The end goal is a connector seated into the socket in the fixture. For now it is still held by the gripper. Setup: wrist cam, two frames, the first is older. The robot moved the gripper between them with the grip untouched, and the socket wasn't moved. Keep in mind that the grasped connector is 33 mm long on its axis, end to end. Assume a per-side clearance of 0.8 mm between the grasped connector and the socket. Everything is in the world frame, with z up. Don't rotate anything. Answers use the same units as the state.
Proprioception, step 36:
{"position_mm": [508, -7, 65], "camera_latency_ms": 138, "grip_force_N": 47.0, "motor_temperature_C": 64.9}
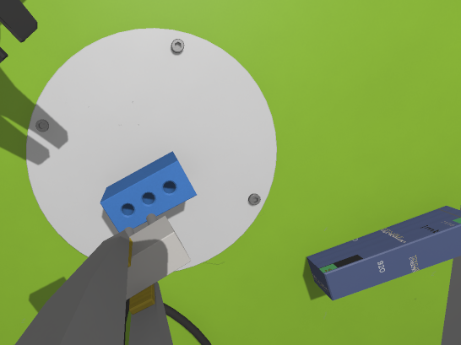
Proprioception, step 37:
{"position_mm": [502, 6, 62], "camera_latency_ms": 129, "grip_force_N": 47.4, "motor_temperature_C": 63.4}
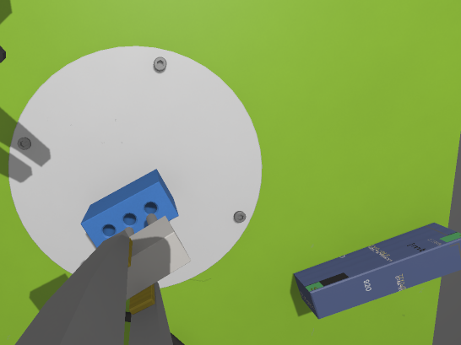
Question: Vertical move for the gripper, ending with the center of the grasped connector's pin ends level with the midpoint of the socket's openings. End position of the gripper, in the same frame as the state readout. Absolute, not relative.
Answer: [502, 6, 52]
